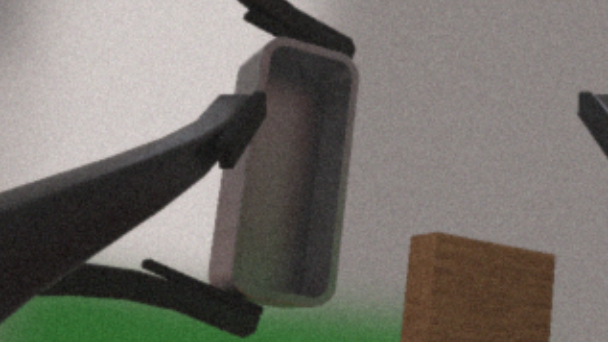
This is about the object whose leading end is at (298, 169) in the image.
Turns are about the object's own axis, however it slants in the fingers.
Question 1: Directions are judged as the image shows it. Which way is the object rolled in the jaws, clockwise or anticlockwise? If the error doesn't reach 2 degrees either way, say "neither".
anticlockwise

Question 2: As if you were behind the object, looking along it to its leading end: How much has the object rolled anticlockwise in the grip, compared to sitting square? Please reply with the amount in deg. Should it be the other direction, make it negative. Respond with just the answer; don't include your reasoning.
-13

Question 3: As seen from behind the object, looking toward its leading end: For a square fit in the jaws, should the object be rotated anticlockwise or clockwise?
anticlockwise
